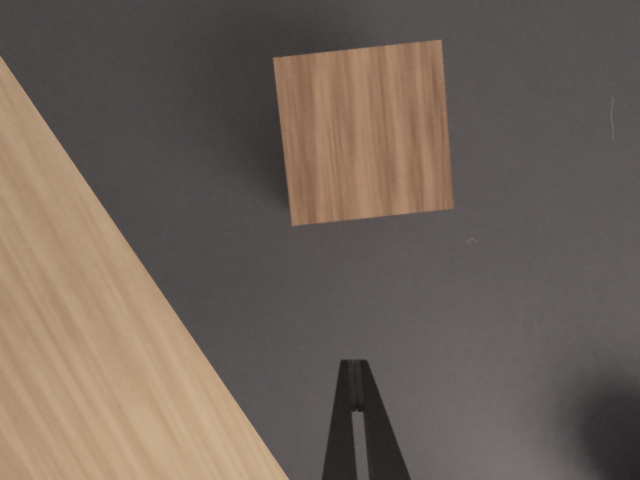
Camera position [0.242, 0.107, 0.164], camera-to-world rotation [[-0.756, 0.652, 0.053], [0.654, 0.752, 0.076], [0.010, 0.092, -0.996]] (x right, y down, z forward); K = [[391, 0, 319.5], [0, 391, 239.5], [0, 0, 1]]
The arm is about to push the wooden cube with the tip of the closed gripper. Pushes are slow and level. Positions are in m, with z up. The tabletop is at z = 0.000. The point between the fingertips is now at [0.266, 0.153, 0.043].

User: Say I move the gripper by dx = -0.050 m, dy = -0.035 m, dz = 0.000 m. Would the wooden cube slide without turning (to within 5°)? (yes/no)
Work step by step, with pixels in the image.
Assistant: The push goes from [353, 363] to [403, 176].
In the image, it goes mostly up.
The center of mass is at [356, 146]. Projected to the push's height, it's at [363, 137].
The push's line passes right of the center of mass.
Pushing up, right of the center of mass, turns it counterclockwise.
Answer: no
